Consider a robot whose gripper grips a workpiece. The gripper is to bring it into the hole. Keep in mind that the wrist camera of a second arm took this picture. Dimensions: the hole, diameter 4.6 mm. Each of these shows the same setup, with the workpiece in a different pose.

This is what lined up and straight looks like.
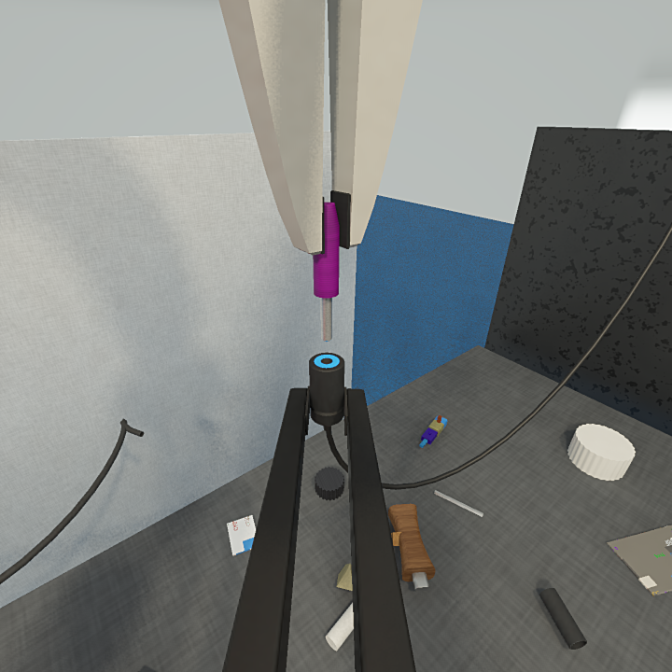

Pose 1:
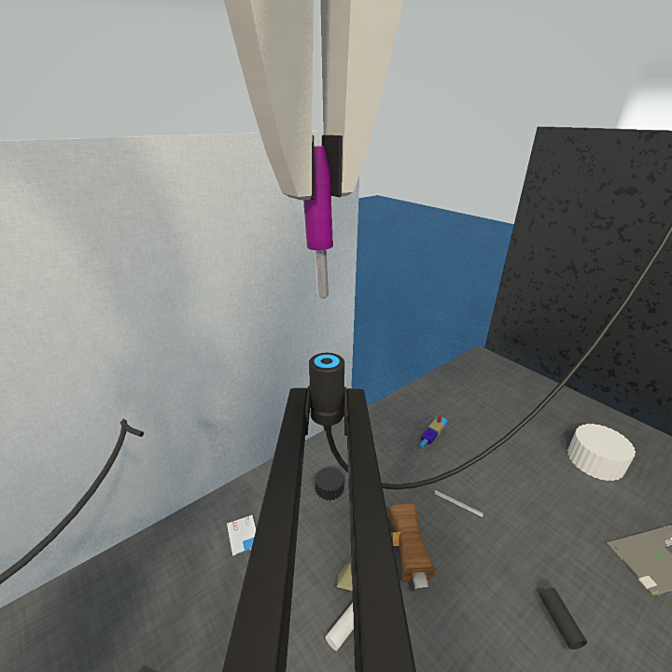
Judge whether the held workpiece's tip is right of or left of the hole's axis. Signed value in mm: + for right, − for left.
-1
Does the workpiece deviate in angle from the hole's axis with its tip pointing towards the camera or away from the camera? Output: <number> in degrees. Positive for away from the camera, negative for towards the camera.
+1.8
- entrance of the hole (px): [326, 361]
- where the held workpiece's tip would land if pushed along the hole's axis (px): [323, 357]
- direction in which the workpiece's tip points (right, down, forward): [0.05, 0.87, 0.49]
